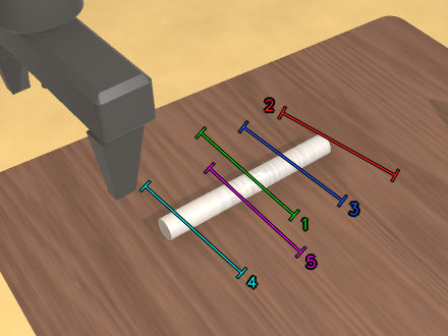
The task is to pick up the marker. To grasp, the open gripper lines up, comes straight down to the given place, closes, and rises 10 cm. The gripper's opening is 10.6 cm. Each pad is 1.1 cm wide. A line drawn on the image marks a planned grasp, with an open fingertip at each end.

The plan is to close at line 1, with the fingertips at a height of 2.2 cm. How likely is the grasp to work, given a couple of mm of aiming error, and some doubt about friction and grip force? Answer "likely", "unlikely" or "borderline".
unlikely
